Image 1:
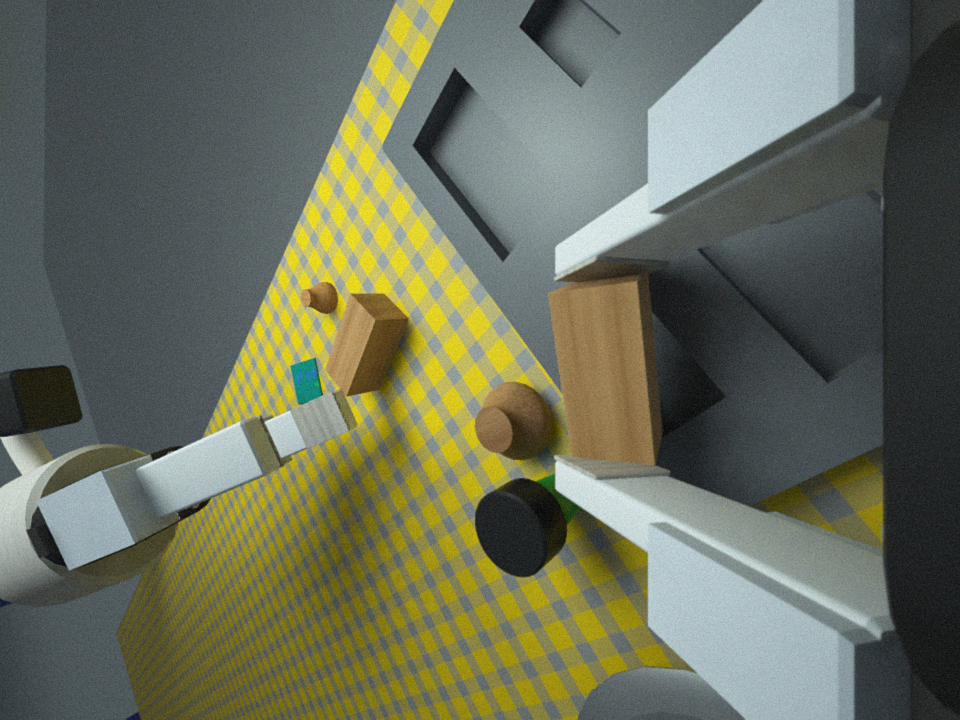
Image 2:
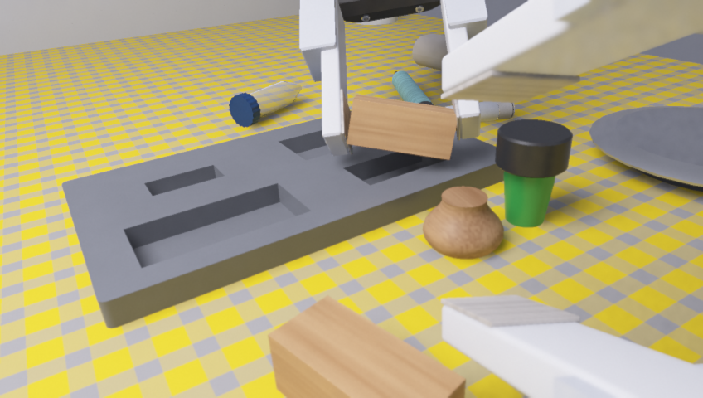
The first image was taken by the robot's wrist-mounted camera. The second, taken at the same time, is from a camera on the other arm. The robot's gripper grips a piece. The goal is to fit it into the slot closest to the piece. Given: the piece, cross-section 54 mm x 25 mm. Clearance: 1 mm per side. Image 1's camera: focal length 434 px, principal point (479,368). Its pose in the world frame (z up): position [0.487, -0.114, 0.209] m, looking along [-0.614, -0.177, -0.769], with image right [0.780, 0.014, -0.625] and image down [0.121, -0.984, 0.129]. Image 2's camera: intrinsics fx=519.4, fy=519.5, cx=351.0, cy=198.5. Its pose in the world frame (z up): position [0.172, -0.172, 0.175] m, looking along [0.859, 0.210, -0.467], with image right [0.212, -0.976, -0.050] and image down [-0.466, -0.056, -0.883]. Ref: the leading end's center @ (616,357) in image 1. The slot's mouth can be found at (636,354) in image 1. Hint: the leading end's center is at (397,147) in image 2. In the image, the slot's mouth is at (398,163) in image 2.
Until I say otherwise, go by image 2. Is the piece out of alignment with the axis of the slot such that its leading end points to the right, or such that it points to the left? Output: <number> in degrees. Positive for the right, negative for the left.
-10
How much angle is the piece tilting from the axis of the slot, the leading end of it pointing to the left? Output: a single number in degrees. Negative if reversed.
10
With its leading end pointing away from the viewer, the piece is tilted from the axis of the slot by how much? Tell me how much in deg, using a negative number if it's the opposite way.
-11
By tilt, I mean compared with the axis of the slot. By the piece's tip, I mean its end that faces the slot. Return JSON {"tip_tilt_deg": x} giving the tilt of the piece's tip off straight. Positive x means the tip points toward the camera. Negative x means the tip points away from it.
{"tip_tilt_deg": 11}
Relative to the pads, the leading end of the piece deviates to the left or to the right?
left
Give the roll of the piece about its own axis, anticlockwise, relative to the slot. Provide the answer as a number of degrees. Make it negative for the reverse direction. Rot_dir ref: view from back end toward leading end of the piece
-37
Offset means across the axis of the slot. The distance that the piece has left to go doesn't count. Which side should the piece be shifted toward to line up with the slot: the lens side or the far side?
the far side
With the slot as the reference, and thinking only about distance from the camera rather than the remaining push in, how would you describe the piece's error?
Closer to the camera than the target
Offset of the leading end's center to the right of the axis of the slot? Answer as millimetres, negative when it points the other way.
0
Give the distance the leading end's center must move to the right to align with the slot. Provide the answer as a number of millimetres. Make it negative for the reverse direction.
0
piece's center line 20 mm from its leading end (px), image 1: (604,376)
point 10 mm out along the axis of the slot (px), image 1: (626,357)
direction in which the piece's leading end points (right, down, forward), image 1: [0.45, -0.29, 0.84]
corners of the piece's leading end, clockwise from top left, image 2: (350,135), (444,149), (449,160), (346,144)
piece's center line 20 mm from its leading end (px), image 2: (404,110)
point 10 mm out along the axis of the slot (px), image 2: (398,146)
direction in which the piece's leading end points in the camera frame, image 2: [-0.14, 0.94, 0.31]
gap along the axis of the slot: 11 mm
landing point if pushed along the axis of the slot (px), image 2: (397,165)
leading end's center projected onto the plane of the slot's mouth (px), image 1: (627,354)
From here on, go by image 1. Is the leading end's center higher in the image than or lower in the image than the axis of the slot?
higher
